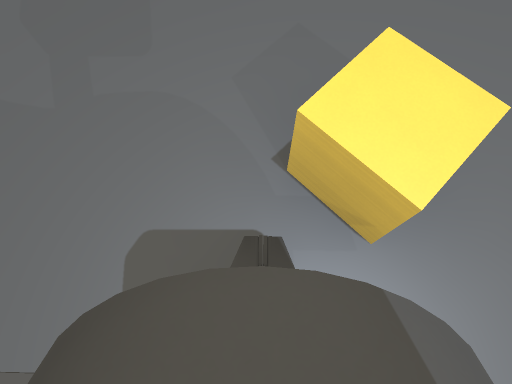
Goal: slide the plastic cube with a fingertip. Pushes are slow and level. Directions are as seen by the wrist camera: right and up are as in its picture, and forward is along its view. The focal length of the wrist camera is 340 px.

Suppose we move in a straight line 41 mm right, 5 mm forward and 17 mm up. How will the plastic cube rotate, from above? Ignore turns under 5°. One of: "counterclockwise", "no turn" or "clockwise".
counterclockwise

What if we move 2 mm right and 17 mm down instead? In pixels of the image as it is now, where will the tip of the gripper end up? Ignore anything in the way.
[268, 296]

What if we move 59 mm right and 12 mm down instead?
[448, 280]

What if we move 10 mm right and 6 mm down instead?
[295, 260]

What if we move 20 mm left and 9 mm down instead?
[200, 271]
